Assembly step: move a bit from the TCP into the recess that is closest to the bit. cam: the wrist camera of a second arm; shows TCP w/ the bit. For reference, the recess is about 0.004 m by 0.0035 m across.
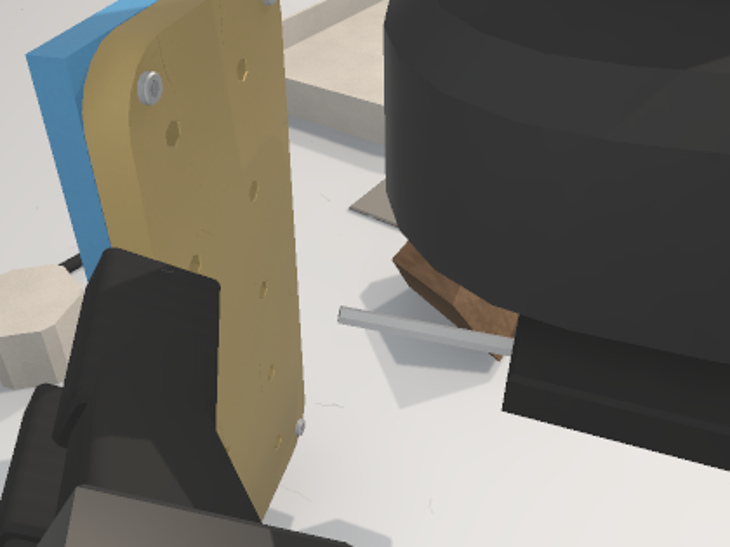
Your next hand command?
Tilt the bit's tail end 2 deg down in the image and 17 deg towards the camera, pivoting on its leading end. Move the bit 1 mm up in the image. Then slide it straight in.

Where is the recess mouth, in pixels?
[263, 289]

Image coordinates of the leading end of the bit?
[338, 314]

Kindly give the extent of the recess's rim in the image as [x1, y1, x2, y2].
[259, 280, 267, 298]

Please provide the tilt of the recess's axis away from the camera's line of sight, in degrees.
70

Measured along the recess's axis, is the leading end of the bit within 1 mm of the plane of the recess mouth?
no

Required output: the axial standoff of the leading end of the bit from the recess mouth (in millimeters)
16

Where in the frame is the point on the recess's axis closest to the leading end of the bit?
[340, 307]

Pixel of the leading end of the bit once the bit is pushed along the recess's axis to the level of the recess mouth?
[261, 296]

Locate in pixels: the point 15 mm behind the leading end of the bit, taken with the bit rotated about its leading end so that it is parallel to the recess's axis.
[417, 332]
